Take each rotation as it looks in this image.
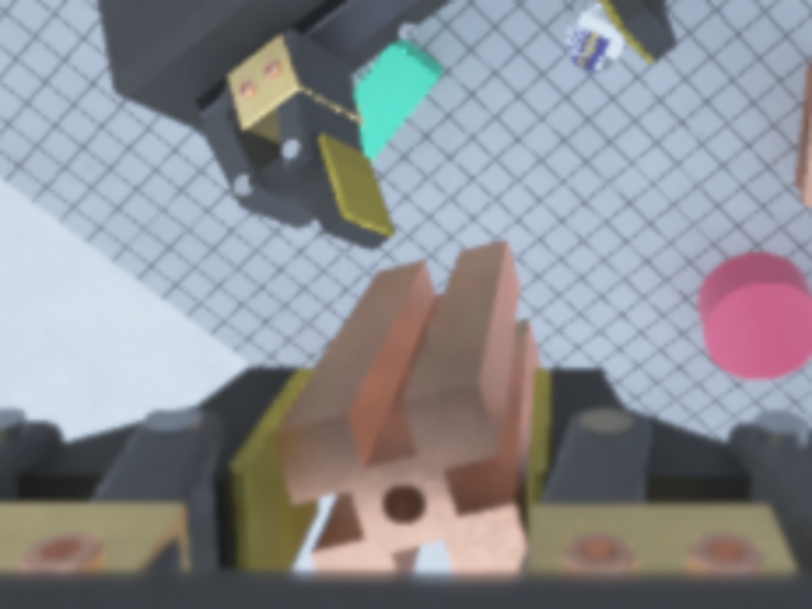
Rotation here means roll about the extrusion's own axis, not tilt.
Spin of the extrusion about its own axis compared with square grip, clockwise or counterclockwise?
Counterclockwise
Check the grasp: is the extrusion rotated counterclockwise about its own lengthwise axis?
Yes
